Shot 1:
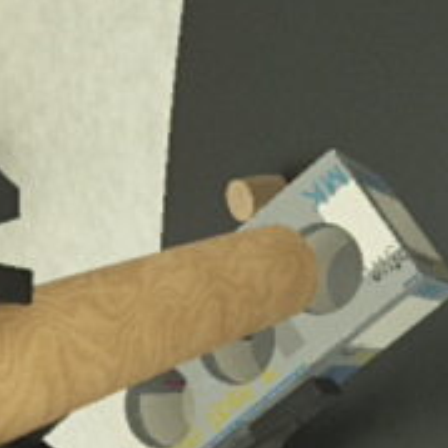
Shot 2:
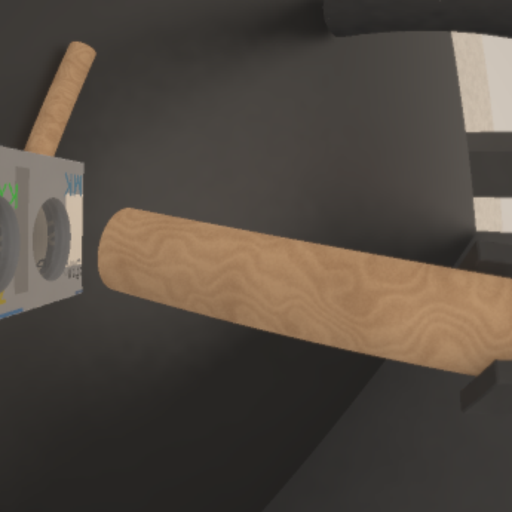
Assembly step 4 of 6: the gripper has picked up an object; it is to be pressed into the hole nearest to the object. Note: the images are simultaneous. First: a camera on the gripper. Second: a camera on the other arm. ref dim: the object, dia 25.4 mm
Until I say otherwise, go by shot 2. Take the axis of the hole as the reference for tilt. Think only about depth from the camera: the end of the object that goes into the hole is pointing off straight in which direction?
Away from the camera
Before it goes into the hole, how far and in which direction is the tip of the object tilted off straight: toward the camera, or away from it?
13.8° away from the camera
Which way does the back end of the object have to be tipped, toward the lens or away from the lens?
Away from the lens
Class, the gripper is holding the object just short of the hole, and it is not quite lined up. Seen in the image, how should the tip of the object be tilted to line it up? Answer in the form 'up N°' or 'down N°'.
down 9.0°
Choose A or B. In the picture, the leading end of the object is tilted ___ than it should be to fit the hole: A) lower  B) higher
B
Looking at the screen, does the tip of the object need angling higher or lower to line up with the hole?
Lower
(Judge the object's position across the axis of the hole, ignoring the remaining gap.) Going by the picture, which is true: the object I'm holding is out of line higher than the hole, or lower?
lower
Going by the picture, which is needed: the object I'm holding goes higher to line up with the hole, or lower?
higher
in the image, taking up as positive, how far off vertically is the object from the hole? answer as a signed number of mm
-2 mm
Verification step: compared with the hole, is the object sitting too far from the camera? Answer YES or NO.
NO
